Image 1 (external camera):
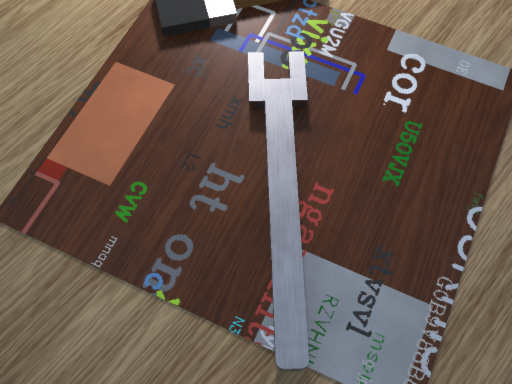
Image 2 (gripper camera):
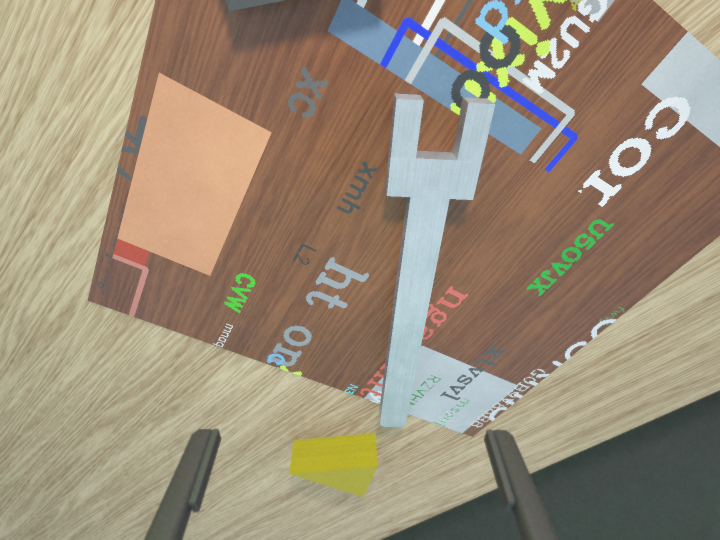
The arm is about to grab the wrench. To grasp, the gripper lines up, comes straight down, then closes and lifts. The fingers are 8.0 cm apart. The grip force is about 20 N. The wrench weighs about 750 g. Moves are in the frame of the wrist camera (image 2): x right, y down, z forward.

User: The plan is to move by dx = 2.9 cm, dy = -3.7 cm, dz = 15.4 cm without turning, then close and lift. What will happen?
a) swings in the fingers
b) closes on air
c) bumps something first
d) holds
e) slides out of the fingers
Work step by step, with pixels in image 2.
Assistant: Open fingertips: (341, 286) and (457, 288)
Their height above the table: 0.7 cm
Way in: clear.
The fingers overlap it by 0.7 cm from their tips.
Width at the pads: 2.2 cm
Once gripped, the pads press on it head-on.
Weight: about 750 g
Center of mass: (412, 289), 0.2 cm horizontally from the middle of where it's gripped
The pads can hold that.
Answer: d

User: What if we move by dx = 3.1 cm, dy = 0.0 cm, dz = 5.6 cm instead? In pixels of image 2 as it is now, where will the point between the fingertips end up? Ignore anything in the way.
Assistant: (424, 381)

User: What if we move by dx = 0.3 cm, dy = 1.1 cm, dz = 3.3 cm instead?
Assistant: (363, 426)
